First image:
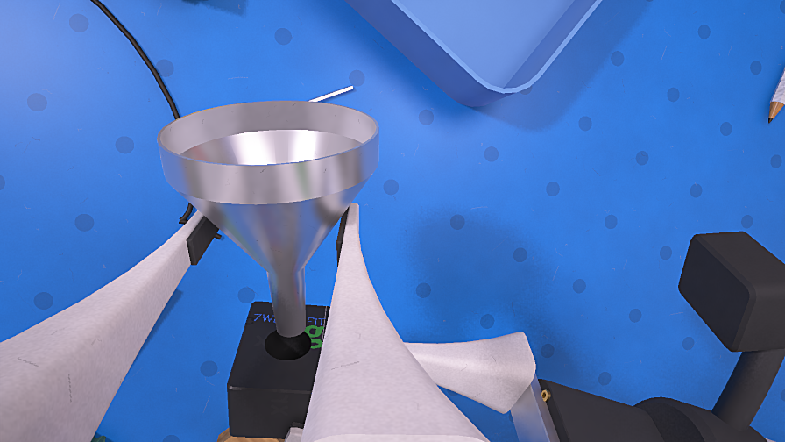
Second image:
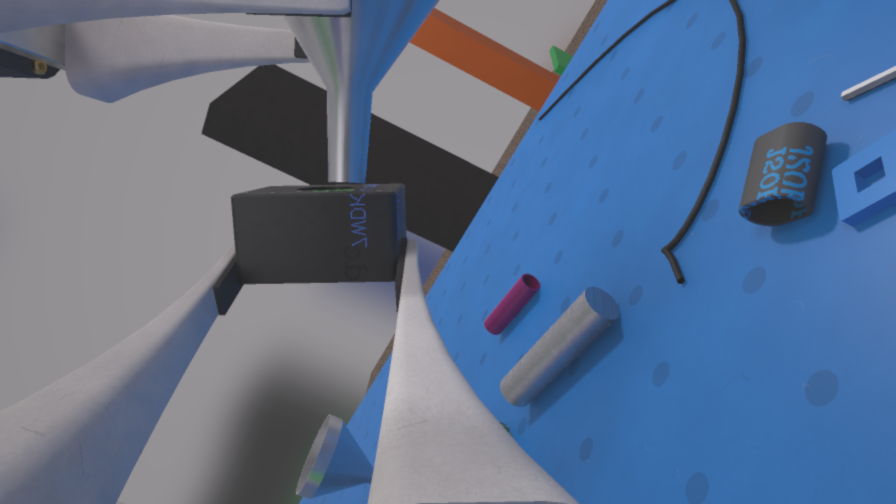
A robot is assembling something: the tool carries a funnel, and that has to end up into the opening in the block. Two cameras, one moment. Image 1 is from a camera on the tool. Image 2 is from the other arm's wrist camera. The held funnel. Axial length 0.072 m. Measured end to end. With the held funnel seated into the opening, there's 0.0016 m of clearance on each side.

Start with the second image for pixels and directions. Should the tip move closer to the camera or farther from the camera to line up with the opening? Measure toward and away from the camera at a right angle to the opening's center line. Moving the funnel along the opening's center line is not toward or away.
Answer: farther
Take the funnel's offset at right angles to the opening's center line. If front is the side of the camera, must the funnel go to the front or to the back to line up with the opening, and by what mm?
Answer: To the back, 1.3 mm.
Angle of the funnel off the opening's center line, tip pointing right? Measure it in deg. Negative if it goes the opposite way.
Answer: -5
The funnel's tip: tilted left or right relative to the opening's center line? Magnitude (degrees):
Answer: left, 5 degrees
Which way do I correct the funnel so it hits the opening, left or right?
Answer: left
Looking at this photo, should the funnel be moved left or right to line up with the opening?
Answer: It should be moved left.
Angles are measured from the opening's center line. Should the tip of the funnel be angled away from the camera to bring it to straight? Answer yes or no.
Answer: yes
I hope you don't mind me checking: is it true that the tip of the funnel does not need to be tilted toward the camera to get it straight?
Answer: Yes
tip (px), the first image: (291, 327)
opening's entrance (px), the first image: (288, 343)
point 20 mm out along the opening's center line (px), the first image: (289, 297)
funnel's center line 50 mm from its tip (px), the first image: (278, 197)
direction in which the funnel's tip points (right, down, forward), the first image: [-0.01, 0.89, 0.46]
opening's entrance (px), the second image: (325, 188)
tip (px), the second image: (347, 182)
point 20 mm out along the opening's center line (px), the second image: (321, 115)
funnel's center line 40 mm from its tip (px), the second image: (351, 36)
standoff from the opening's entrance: 1.4 mm
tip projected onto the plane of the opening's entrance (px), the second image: (347, 187)
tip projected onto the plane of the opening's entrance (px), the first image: (291, 330)
